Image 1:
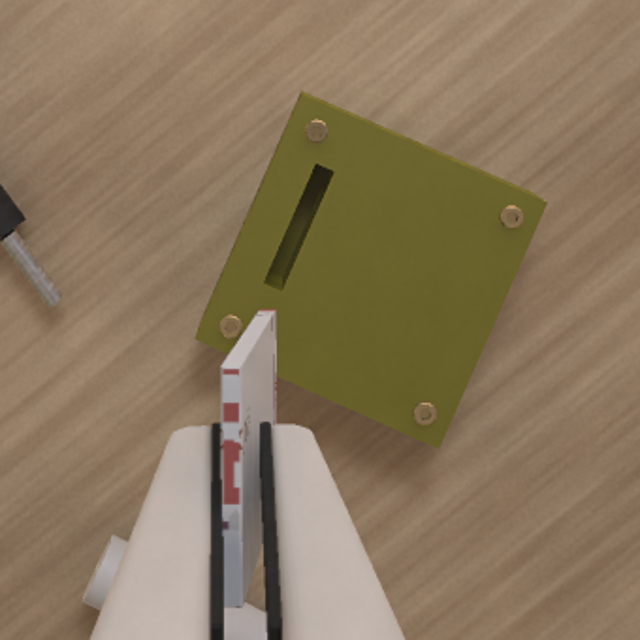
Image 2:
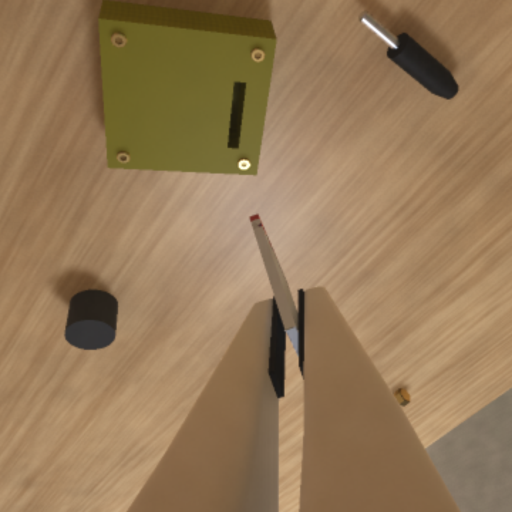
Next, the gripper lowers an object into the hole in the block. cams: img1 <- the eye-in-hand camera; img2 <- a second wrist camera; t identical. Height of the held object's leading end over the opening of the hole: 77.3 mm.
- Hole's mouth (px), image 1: [298, 227]
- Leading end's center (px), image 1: [268, 402]
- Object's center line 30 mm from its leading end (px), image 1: [234, 480]
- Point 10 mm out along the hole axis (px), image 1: [299, 236]
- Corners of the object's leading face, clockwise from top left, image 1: [260, 308], [276, 309], [277, 497], [261, 497]
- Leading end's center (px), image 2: [268, 248]
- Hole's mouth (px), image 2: [236, 116]
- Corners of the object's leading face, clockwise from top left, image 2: [248, 216], [257, 212], [285, 277], [277, 280]
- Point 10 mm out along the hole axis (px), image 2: [238, 132]
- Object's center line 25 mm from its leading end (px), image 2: [296, 332]
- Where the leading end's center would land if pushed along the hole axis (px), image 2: [241, 88]
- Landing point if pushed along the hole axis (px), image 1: [274, 275]

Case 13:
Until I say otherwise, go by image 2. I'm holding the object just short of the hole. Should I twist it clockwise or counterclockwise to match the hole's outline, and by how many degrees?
Clockwise, 24 degrees.

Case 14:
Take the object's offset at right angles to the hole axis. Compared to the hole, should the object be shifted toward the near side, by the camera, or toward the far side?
Toward the far side, 10 mm.

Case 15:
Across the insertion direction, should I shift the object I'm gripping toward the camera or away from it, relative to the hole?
I should shift it away from the camera.

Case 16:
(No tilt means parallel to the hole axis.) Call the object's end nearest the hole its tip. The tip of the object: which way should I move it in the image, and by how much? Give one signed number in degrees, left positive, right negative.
-6°

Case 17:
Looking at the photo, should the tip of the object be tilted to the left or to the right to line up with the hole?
To the right.

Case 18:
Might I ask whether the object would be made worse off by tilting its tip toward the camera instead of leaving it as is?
Yes

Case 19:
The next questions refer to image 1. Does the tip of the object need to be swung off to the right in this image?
No.
